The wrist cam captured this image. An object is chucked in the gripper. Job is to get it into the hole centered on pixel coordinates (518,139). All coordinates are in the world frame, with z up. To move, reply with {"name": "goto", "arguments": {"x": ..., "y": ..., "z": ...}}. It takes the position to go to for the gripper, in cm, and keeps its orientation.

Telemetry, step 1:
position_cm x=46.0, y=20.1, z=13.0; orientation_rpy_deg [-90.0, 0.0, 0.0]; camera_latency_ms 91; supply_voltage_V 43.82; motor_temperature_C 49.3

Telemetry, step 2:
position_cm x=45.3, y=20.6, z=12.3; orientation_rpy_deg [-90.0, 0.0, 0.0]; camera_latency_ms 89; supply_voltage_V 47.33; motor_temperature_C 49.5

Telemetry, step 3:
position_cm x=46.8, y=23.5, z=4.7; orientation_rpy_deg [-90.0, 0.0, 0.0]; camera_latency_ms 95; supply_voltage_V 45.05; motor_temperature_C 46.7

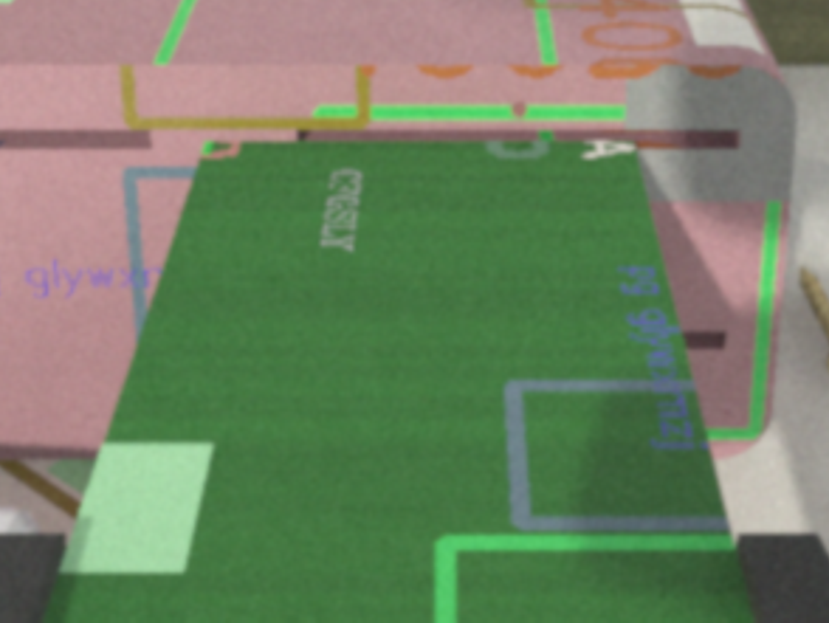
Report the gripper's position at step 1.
x=46.0, y=20.1, z=13.0
